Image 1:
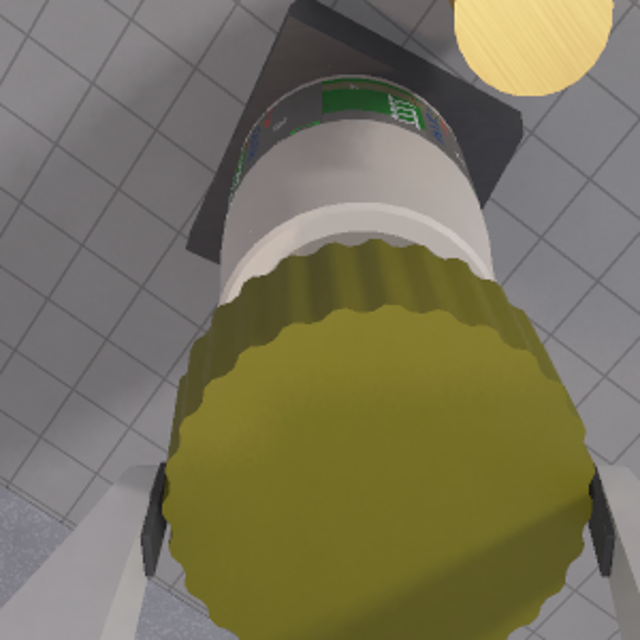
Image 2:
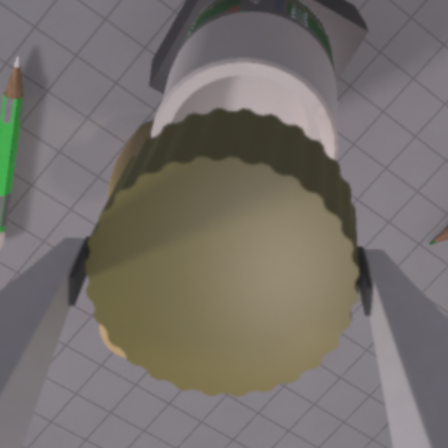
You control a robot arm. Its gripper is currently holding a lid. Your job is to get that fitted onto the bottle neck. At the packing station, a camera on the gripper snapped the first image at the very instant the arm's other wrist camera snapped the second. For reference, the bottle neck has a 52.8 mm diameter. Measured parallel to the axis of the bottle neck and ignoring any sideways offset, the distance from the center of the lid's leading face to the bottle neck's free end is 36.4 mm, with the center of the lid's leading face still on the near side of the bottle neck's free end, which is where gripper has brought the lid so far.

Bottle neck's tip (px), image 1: (361, 346)
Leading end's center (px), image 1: (367, 423)
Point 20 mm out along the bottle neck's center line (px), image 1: (364, 396)
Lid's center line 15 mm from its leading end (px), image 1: (374, 469)
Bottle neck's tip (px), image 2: (244, 149)
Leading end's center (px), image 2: (234, 220)
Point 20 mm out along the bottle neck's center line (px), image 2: (240, 178)
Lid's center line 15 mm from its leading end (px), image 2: (227, 253)
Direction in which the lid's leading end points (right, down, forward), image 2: [0.03, -0.31, 0.95]
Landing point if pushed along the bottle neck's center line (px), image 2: (243, 160)
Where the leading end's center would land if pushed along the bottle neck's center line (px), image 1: (361, 328)

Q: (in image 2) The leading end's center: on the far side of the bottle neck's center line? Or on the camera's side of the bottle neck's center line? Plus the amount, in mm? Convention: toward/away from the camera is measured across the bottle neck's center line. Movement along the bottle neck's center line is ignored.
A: 3.5 mm to the far side

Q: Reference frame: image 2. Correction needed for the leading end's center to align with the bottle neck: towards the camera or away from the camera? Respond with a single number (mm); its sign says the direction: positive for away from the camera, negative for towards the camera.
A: -3.5
